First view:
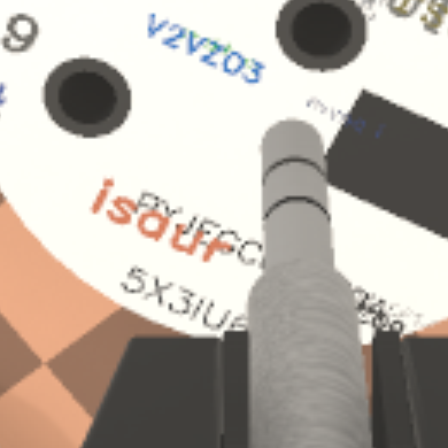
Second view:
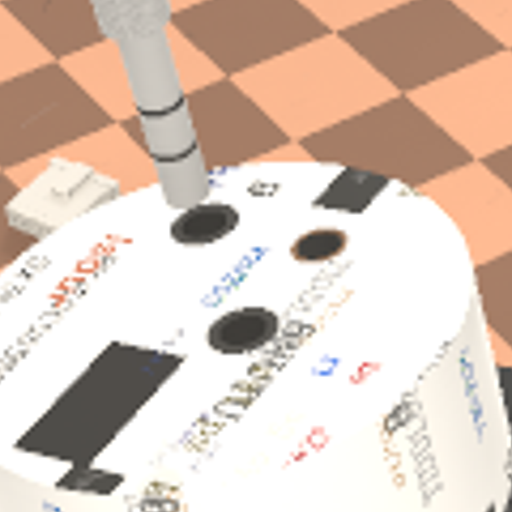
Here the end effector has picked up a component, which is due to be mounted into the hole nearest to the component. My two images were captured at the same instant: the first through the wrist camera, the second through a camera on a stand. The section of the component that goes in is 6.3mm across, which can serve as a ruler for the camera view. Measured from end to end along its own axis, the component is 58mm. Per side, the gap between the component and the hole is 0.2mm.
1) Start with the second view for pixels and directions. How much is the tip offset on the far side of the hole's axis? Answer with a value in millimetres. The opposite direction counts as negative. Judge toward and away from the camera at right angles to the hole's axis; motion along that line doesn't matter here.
3
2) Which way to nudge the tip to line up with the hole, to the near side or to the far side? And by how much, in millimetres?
near side, 3 mm
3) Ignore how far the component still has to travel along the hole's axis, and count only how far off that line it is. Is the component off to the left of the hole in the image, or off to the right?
It's off to the left.
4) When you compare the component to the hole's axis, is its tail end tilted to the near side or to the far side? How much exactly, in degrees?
near side, 5°
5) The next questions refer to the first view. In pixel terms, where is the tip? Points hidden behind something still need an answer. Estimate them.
[291, 142]
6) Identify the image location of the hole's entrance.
[321, 30]
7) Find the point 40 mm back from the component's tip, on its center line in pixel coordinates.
[306, 376]
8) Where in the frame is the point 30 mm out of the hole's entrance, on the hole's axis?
[310, 162]
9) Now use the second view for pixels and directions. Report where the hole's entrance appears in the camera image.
[243, 330]
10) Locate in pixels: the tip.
[189, 199]
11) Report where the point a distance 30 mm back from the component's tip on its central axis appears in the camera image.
[135, 19]
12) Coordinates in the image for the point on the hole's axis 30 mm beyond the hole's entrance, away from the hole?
[191, 151]
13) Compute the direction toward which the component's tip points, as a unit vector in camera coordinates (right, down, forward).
[0.20, 0.77, 0.60]
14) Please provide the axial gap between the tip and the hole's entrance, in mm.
21 mm
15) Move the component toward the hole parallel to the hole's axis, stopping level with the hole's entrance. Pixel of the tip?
[225, 322]
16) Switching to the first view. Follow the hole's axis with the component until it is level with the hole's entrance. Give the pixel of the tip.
[301, 52]
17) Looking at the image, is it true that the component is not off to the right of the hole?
Yes
